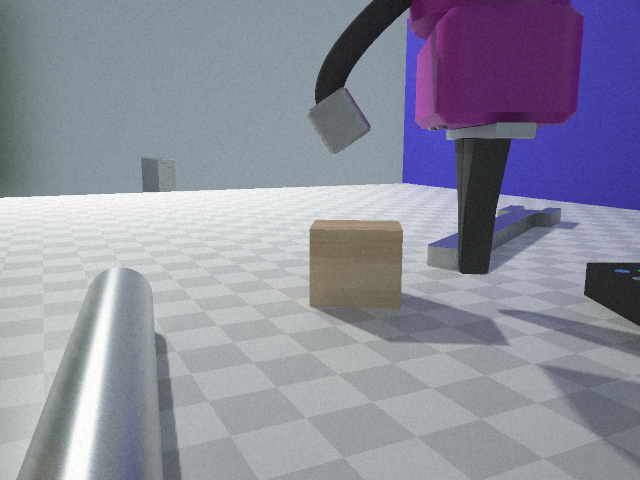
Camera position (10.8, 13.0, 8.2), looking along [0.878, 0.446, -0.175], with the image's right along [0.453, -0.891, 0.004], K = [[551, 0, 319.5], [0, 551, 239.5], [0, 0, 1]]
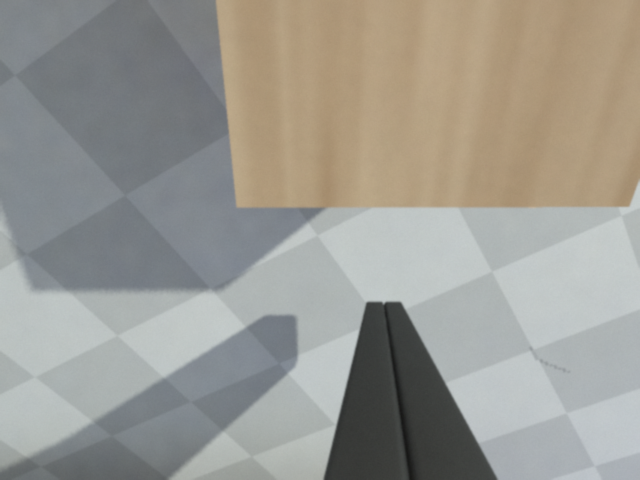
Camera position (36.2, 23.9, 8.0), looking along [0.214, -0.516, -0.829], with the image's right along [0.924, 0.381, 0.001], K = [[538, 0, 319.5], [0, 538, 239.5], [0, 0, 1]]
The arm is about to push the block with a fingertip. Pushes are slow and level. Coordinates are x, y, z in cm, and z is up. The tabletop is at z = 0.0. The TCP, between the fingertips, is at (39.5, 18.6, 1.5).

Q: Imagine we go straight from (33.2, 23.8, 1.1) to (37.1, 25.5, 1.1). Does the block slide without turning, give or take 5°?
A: No.
